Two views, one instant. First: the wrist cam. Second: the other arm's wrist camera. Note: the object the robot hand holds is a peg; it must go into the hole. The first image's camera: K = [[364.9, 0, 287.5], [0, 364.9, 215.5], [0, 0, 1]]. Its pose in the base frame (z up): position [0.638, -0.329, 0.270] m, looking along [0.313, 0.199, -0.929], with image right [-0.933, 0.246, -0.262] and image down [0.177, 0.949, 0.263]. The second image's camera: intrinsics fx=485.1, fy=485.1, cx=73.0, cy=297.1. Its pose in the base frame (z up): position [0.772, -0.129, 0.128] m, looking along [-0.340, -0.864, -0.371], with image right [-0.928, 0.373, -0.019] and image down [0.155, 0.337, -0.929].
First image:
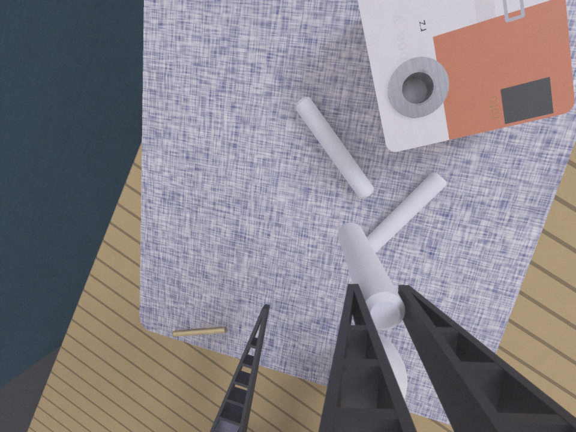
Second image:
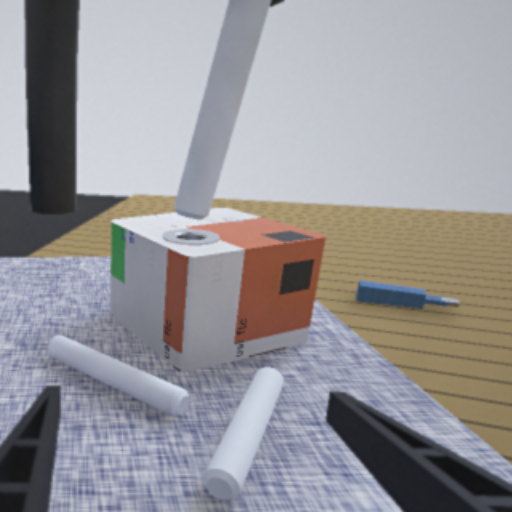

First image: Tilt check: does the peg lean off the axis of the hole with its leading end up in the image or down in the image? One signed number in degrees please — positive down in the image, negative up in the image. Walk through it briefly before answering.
Leading end at (350, 233)
50 mm back along its center line: (366, 271)
If it were straight, that would be at (336, 273)
The difference has a component of 3.4 px up in the image
At about 2.4 px/mm, that's 3.4 / 2.4 = 1.4 mm
Its rear end leans asin(1.4 / 50) = 2° that way, so its leading end points down in the image
Final answer: 2

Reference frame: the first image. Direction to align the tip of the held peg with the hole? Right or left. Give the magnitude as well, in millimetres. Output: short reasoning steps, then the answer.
Leading end at (350, 233), hole at (417, 87)
Gap along the axis ≈ 26.8 mm
Pushed straight in, it lands at (354, 219)
Its miss has a component of 53.3 px left
Scale that way ≈ 1.89 px/mm
Offset = 53.3 / 1.89 = 28.2 mm
Final answer: 28.2 mm right

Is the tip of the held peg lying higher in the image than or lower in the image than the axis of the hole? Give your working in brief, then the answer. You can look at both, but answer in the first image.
Leading end at (350, 233), hole at (417, 87)
Gap along the axis ≈ 26.8 mm
Pushed straight in, it lands at (354, 219)
Its miss has a component of 132.7 px down in the image
Scale that way ≈ 1.85 px/mm
Offset = 132.7 / 1.85 = 71.7 mm
Final answer: lower

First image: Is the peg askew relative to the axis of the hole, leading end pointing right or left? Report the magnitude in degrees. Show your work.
Leading end at (350, 233)
50 mm back along its center line: (366, 271)
If it were straight, that would be at (336, 273)
The difference has a component of 29.5 px right
At about 2.64 px/mm, that's 29.5 / 2.64 = 11.2 mm
Its rear end leans asin(11.2 / 50) = 13° that way, so its leading end points left
Final answer: 13 degrees left

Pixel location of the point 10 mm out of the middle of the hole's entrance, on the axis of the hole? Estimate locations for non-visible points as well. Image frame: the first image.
(419, 86)

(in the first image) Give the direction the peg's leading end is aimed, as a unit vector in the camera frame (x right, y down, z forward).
[0.04, -0.24, 0.97]

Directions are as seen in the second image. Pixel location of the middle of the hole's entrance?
(190, 235)

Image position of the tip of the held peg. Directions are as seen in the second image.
(189, 216)

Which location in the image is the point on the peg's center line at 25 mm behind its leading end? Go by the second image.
(209, 146)

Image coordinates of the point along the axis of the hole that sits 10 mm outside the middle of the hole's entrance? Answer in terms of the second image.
(192, 216)

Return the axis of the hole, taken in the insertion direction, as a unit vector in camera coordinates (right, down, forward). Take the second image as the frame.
[0.02, 0.93, 0.37]

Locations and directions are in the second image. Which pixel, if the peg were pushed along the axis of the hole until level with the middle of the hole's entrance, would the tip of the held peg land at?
(184, 285)

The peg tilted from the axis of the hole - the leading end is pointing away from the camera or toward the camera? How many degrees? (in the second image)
6 degrees toward

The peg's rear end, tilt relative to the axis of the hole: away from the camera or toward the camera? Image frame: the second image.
away

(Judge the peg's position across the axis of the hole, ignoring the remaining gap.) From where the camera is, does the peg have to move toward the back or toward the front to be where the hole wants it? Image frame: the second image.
back

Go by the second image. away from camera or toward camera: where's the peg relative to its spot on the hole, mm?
toward camera, 77.2 mm
